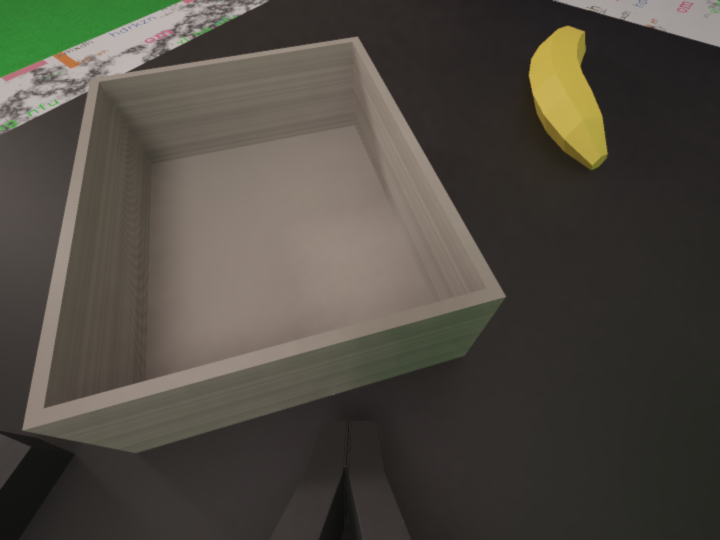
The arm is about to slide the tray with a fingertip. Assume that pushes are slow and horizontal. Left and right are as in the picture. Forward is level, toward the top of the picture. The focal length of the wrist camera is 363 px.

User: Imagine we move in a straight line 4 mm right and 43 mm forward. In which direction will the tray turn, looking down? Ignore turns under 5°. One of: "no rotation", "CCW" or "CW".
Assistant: CCW

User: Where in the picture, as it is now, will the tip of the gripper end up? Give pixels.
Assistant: (360, 324)

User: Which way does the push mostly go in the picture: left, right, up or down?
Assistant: up

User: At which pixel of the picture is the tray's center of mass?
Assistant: (270, 220)

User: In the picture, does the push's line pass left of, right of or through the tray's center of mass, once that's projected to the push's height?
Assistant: Right of it

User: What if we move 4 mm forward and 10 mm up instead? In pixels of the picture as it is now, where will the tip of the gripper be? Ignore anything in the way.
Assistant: (348, 429)

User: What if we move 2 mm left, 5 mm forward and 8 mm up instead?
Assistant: (343, 426)

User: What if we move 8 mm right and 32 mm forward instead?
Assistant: (372, 353)

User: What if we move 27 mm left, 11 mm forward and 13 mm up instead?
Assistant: (260, 404)
